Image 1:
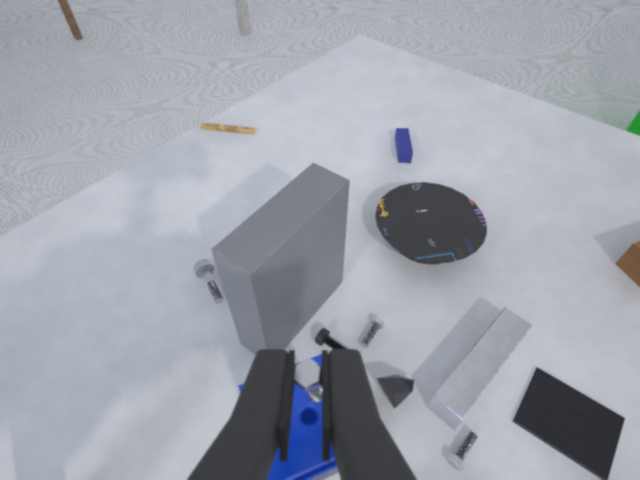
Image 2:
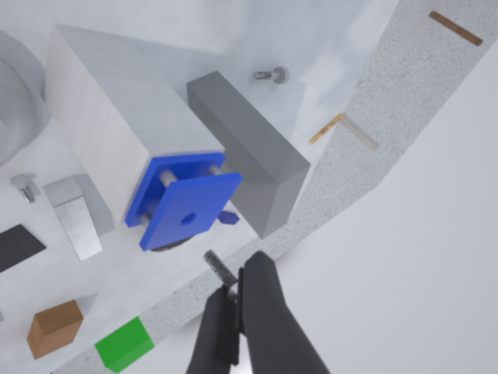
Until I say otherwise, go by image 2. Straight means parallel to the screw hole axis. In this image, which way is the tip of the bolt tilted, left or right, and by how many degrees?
Left, 4 degrees

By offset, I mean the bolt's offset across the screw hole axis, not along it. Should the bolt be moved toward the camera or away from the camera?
toward the camera

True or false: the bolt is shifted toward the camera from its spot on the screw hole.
False

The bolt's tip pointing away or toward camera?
away

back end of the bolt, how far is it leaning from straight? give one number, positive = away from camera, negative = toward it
-7°

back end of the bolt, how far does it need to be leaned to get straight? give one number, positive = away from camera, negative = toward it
+7°

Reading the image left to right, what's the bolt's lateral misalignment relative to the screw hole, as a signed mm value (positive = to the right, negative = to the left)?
-1.9 mm
